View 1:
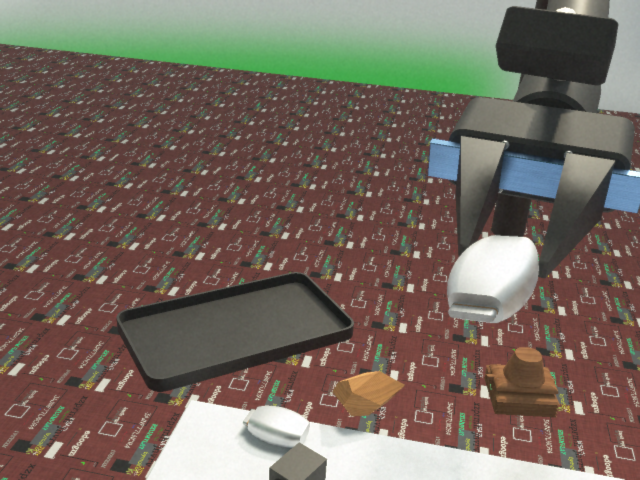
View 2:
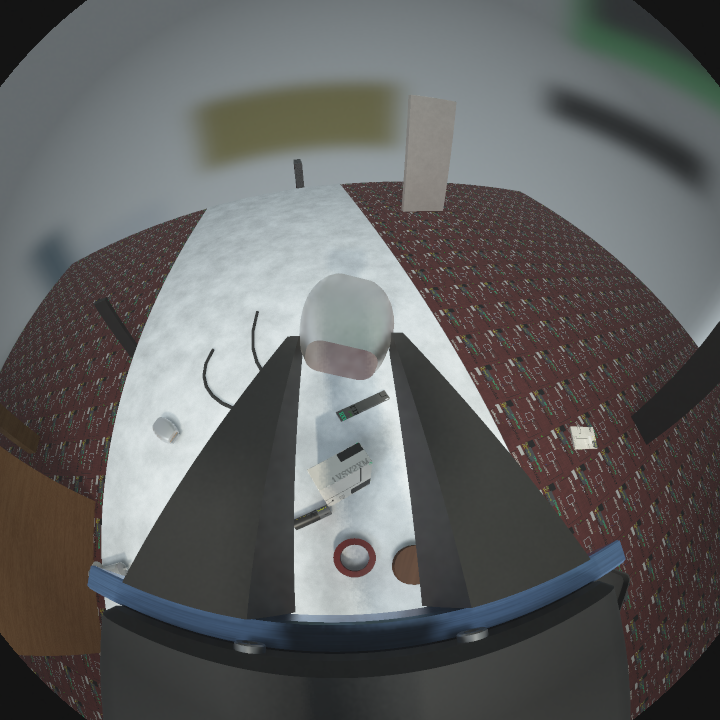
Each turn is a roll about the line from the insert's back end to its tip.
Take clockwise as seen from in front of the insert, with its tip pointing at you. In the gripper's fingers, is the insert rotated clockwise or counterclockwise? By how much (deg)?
Counterclockwise, 14 degrees
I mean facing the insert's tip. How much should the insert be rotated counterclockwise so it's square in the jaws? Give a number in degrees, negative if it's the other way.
-14
